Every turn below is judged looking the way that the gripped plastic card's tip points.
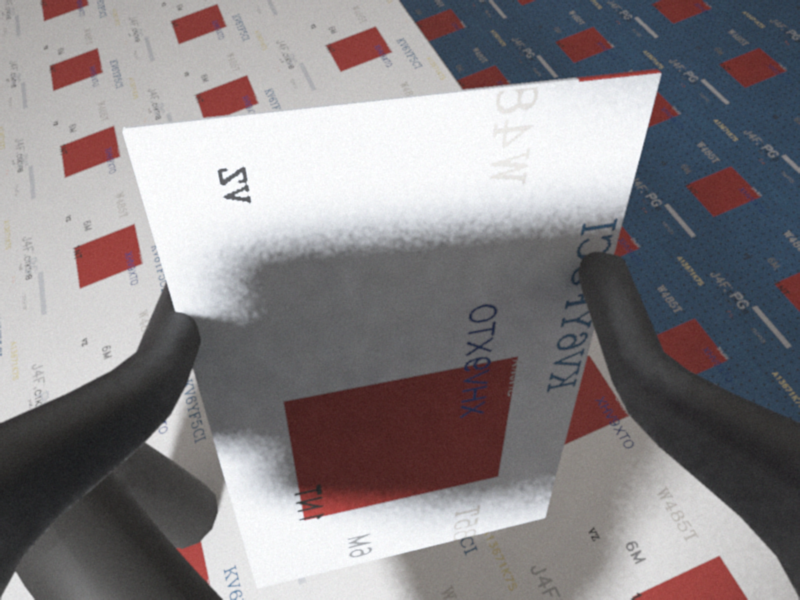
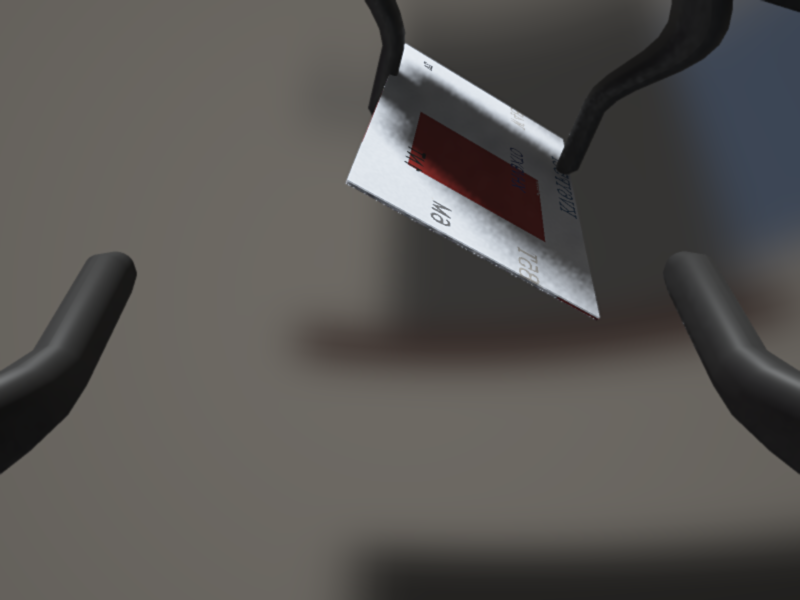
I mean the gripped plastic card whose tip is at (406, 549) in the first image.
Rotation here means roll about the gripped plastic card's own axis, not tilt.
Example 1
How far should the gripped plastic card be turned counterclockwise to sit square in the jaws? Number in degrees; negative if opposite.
-15
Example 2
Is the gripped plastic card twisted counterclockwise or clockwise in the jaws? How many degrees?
Counterclockwise, 15°
